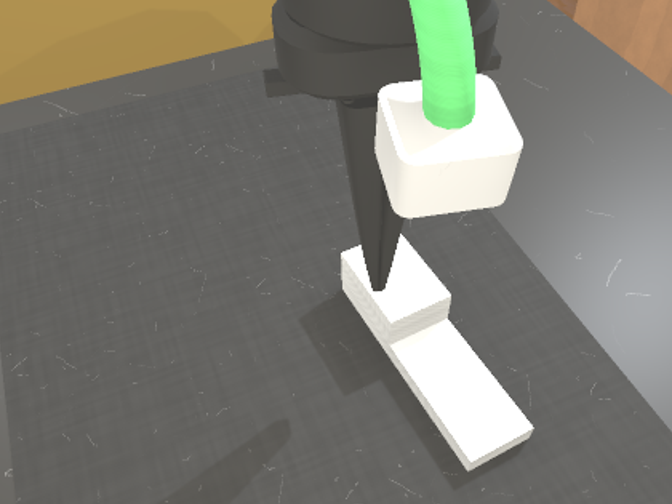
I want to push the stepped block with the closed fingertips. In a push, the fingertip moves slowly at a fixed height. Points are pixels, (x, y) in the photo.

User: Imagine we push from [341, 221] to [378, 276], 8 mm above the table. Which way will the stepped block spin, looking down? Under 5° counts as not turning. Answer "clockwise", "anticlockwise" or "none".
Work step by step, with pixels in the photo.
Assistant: In the photo, it goes mostly down.
The center of mass is at [413, 322]. Projected to the push's height, it's at [412, 328].
The push's line passes through the center of mass.
Pushing down, through the center of mass, slides it with almost no turn.
Answer: none
